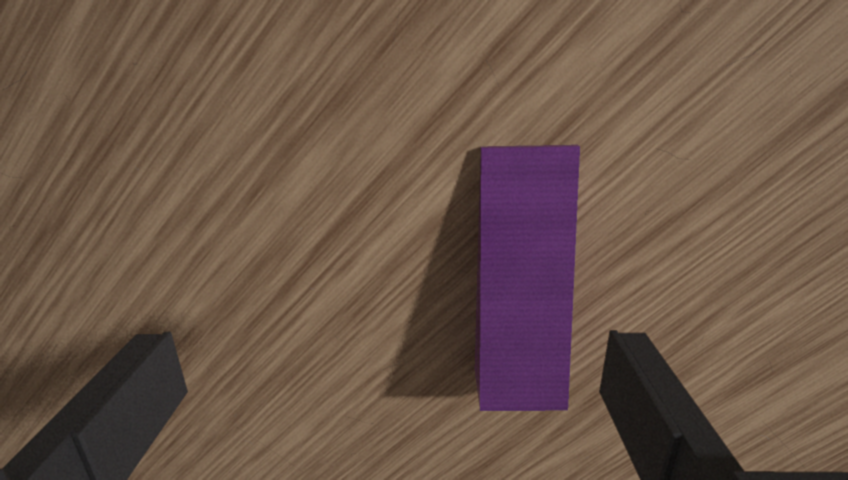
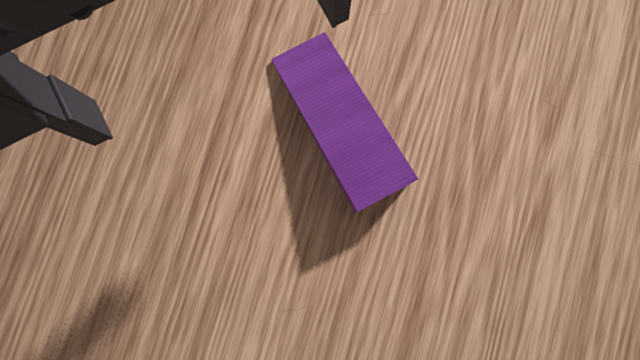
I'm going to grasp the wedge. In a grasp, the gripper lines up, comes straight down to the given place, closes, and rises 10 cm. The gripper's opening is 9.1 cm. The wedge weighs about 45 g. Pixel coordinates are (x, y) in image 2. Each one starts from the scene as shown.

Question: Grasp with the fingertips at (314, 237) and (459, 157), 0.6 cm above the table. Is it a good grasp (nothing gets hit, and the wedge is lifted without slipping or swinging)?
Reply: Yes.

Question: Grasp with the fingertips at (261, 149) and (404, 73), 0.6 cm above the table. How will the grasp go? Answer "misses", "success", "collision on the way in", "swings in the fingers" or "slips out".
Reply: success

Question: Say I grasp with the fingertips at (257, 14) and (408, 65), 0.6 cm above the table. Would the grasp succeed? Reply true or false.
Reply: false

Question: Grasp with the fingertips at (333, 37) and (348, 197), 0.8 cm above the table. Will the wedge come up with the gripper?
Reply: No.

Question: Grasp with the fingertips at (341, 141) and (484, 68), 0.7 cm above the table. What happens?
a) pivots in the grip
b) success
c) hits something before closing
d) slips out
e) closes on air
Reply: c

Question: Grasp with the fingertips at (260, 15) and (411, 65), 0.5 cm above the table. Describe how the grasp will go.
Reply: It slips out as the fingers close.
